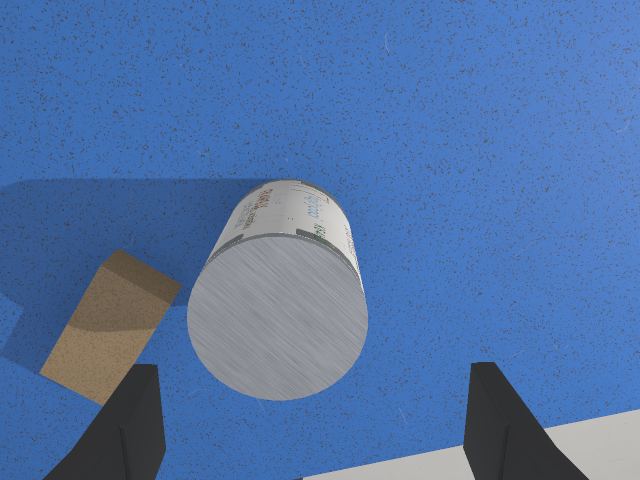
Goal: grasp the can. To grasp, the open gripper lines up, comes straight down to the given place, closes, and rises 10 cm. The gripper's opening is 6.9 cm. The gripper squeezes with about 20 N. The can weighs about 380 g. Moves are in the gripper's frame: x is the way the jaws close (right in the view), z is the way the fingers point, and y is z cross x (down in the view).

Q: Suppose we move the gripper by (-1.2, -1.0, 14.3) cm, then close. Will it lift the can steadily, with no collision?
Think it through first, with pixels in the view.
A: Open fingertips: (214, 206) and (361, 205)
Their height above the table: 6.4 cm
Way in: clear.
The fingers overlap it by 4.6 cm from their tips.
They meet a corner or a slope.
That's too steep for friction to hold.
Answer: No.
